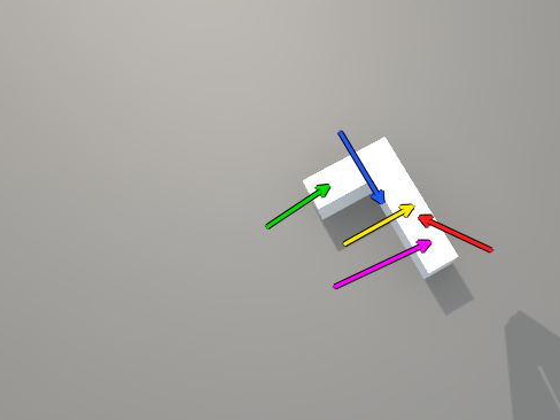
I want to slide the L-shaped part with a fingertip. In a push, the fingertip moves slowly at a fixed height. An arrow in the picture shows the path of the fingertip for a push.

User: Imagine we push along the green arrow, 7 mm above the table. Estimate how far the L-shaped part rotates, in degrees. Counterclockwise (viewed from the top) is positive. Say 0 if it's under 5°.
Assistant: -14
